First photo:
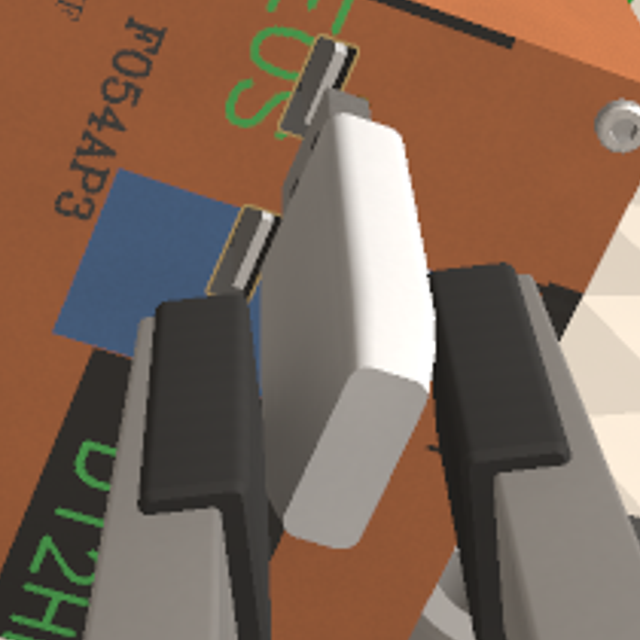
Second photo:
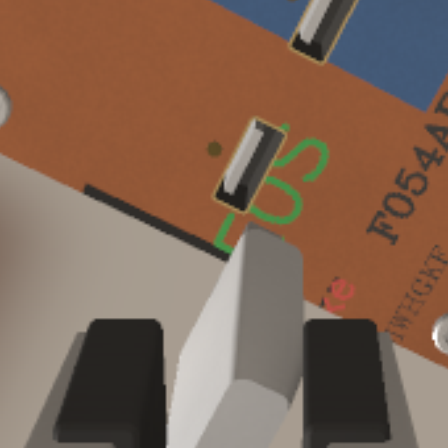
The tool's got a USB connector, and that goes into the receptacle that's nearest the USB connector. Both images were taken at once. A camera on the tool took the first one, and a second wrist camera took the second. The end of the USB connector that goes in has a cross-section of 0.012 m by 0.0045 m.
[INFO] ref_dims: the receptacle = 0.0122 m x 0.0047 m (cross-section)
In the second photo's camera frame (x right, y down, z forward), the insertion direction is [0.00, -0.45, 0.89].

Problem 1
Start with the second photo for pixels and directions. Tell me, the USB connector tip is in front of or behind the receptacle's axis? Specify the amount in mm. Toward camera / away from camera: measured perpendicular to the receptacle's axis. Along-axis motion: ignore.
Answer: 5.8 mm behind
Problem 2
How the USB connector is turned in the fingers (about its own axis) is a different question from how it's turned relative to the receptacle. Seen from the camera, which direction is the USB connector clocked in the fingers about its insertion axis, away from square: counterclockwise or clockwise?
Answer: clockwise
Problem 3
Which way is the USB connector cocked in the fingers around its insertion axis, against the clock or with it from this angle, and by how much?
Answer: With the clock, 27°
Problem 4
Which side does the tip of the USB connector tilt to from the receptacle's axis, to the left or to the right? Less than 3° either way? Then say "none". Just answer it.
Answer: none
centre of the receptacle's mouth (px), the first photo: (318, 89)
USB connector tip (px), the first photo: (324, 144)
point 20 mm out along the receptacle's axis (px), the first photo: (326, 174)
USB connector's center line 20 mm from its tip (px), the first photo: (334, 253)
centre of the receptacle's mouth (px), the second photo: (249, 166)
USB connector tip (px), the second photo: (243, 270)
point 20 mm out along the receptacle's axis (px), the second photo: (245, 212)
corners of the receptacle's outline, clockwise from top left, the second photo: (253, 117), (285, 134), (244, 212), (213, 197)
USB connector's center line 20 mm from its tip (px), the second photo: (238, 335)
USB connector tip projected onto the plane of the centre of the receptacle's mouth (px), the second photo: (248, 207)
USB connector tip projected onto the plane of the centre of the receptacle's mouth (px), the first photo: (314, 42)
